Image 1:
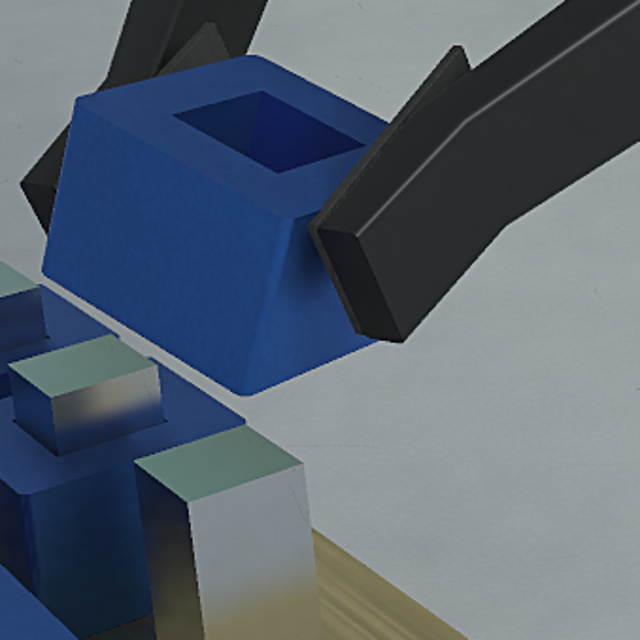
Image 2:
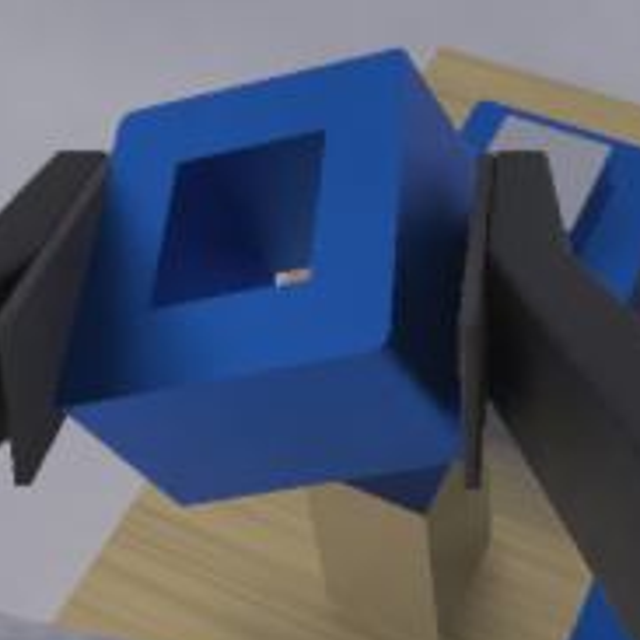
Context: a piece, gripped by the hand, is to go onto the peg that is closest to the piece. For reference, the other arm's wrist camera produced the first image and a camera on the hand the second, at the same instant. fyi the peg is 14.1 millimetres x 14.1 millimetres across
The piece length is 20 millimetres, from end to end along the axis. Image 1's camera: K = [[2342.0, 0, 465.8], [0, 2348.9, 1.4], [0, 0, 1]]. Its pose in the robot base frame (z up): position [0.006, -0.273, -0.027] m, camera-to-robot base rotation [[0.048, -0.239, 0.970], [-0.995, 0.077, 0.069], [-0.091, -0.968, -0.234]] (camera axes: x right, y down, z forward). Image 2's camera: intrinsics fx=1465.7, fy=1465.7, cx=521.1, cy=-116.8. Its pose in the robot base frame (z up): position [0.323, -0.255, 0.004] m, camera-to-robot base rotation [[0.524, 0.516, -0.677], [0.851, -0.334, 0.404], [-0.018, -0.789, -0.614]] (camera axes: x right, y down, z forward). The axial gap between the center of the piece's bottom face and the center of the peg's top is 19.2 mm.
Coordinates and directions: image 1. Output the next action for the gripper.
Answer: Swing the piece's top 18° to the left and 9° away from the viewer, pivoting on its lower end. Twist it 22° clockwise, as seen from its top. Shift the piece 4 mm to the left and 2 mm away from the viewer. Then guide it straight on.
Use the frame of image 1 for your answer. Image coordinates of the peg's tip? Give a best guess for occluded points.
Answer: (217, 462)
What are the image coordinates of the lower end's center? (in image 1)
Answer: (230, 299)
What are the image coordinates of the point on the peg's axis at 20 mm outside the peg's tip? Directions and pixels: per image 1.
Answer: (196, 291)
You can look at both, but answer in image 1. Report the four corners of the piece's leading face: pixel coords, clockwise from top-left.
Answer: (34, 271), (219, 211), (419, 325), (243, 401)
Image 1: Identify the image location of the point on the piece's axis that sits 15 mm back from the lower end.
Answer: (259, 174)
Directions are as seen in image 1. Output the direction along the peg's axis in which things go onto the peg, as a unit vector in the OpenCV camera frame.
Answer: [0.09, 0.97, 0.23]
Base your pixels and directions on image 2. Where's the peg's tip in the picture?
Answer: (394, 432)
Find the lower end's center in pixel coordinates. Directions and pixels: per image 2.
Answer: (338, 329)
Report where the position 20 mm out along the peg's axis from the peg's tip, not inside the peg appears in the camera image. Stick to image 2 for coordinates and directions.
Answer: (379, 314)
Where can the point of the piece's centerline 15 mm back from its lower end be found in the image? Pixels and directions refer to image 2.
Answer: (266, 248)
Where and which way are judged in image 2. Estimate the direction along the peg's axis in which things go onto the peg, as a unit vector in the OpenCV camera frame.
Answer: [0.02, 0.79, 0.61]
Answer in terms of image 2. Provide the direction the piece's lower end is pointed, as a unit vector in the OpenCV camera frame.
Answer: [0.34, 0.68, 0.65]
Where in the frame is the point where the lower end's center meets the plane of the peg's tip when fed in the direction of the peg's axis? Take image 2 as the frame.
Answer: (356, 442)
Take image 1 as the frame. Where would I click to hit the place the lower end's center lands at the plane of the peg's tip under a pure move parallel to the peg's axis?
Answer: (250, 464)
